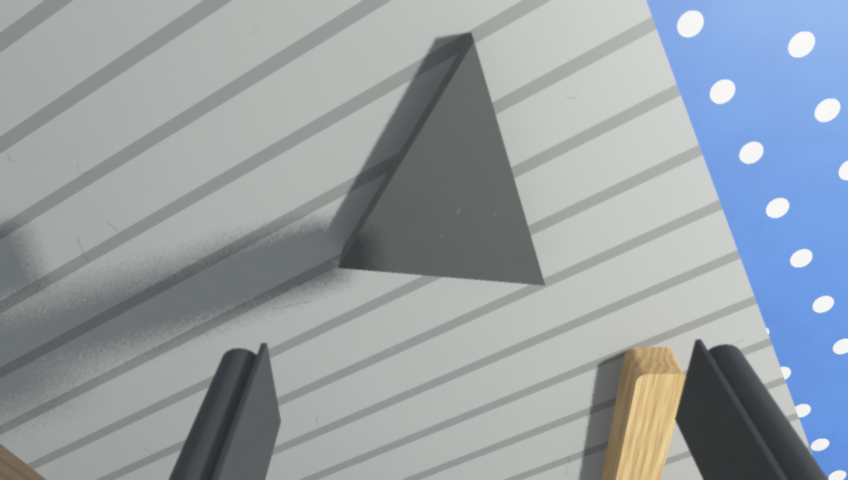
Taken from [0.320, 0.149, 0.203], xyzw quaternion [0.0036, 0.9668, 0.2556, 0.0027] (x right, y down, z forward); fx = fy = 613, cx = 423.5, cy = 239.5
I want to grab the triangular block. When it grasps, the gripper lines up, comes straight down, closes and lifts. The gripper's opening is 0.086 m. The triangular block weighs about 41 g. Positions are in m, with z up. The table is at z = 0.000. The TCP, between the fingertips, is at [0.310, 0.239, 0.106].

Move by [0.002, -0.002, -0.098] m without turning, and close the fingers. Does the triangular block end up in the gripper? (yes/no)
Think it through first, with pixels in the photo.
Open fingertips: [328, 183] and [576, 181]
Their height above the table: 0.008 m
Way in: clear.
The fingers overlap it by 0.006 m from their tips.
Width at the pads: 0.054 m
Once gripped, the pads press on it about 25° from head-on.
Weight: about 41 g
Center of mass: [450, 199], 0.007 m horizontally from the middle of where it's gripped
The pads can hold that.
Answer: yes
